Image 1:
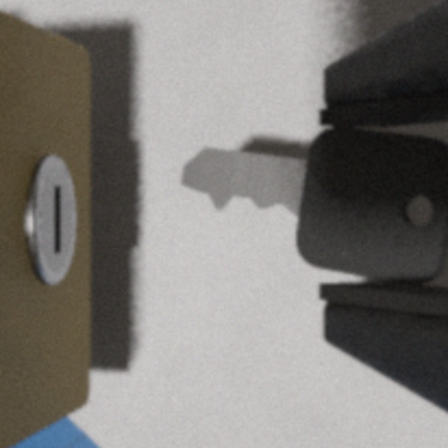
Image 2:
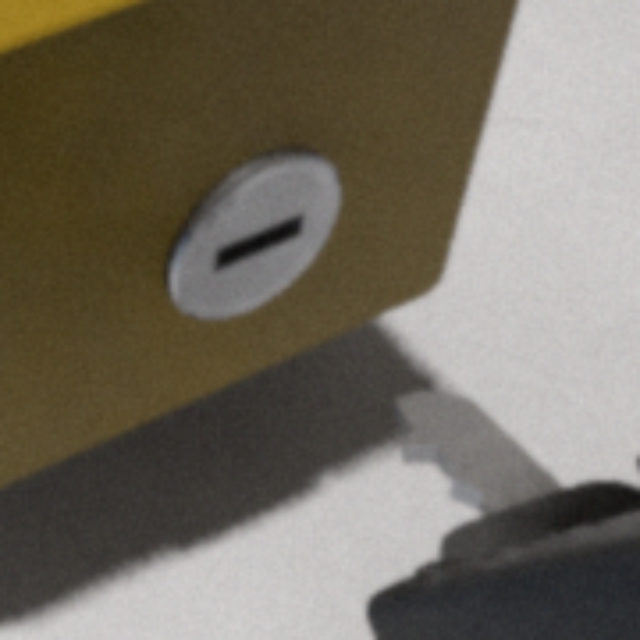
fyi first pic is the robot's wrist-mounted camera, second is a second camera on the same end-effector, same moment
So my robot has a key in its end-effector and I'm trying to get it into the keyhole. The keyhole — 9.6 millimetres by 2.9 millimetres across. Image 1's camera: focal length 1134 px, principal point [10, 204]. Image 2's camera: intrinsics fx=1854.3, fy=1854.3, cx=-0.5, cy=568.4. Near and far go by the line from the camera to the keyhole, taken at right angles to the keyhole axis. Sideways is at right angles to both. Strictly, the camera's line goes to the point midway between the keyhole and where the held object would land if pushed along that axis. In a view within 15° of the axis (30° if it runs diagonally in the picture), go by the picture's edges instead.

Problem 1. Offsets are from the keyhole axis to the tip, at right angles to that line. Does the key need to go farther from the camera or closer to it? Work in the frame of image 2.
Closer to the camera, by 11 mm.

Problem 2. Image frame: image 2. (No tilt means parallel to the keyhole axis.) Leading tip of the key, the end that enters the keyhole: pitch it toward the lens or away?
Toward the lens

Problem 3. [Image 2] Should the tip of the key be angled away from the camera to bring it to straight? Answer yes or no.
no

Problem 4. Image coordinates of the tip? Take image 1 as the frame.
[185, 175]

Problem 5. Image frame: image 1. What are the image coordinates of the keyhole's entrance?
[56, 219]

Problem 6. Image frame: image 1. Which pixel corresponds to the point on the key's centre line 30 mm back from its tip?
[391, 206]

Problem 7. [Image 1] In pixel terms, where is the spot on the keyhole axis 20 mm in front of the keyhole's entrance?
[196, 220]

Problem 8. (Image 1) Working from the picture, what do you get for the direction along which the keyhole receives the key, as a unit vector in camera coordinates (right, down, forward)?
[-0.93, 0.00, 0.36]

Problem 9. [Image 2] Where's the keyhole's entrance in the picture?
[258, 242]

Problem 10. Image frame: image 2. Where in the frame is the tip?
[408, 404]

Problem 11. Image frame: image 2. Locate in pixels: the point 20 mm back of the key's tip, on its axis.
[531, 528]

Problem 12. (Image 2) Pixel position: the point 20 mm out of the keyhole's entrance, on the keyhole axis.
[394, 386]

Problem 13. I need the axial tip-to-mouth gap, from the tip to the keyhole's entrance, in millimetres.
16 mm

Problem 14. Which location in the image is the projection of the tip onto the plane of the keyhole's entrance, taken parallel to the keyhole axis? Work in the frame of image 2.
[302, 291]

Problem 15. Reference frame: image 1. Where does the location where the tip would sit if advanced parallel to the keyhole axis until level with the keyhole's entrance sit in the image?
[77, 176]

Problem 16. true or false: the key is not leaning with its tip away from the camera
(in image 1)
false

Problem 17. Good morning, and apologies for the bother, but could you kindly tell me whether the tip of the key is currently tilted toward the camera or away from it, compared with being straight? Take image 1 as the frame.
Away
